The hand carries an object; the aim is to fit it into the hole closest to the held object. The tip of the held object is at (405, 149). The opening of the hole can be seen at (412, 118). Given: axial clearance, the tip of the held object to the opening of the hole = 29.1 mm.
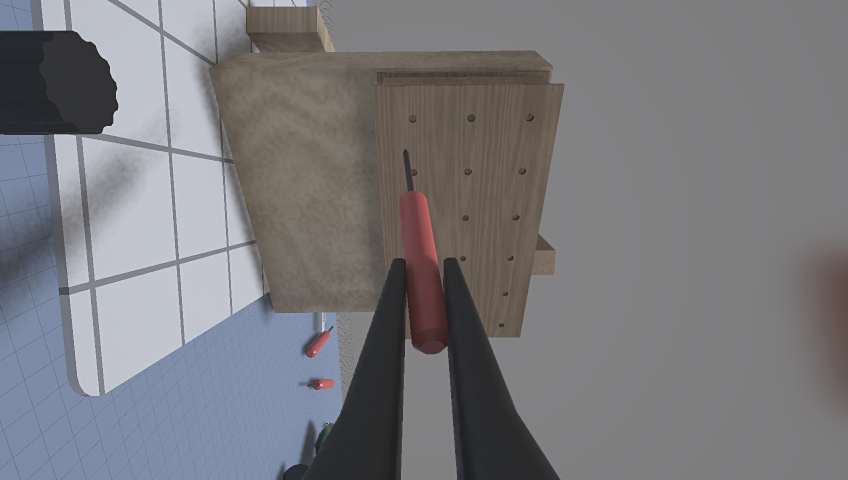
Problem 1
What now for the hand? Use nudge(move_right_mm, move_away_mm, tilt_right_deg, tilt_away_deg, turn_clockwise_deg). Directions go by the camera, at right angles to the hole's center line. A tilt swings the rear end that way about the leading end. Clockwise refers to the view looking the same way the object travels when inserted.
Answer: nudge(2.6, -2.8, -6, -6, 0)
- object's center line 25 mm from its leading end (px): (409, 183)
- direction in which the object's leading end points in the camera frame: [-0.10, -0.65, 0.75]
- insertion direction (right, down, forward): [-0.01, -0.56, 0.83]
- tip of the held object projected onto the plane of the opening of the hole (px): (406, 124)
